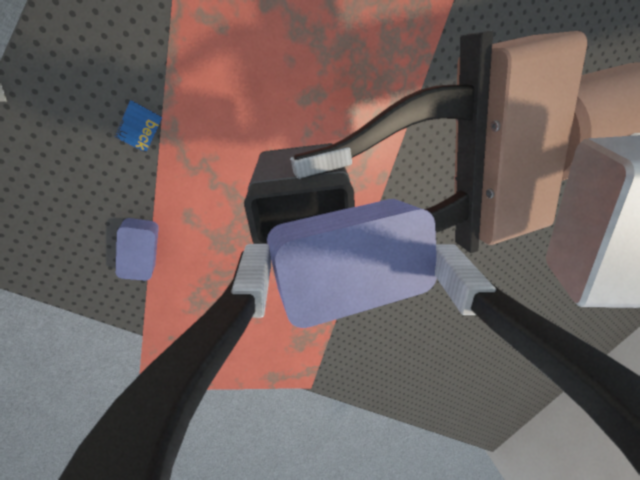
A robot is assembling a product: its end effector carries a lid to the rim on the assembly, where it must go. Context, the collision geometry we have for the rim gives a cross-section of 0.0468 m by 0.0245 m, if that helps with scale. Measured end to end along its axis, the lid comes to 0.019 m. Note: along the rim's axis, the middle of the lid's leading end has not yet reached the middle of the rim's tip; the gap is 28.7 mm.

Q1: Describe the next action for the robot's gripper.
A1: Swing the lid's tail end 13° to the left and 9° away from the viewer, pivoting on its leading end. Shift the lid 14.1 mm to the left and 2.1 mm toward the viewer. Then push it straight on.
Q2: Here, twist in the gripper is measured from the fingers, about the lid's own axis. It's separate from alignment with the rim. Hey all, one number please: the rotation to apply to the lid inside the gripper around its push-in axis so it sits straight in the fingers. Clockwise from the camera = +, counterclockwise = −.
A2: 11°
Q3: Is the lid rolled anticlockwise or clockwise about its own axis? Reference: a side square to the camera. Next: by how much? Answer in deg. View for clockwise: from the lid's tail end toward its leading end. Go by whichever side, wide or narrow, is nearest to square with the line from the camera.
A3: 34° clockwise
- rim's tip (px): (301, 216)
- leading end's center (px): (342, 249)
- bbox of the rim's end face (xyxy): [241, 183, 356, 247]
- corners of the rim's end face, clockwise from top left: (241, 196), (353, 183), (356, 235), (253, 247)
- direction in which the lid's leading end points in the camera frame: [-0.26, -0.29, 0.92]
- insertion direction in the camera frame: [-0.06, -0.47, 0.88]
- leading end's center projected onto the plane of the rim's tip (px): (334, 216)
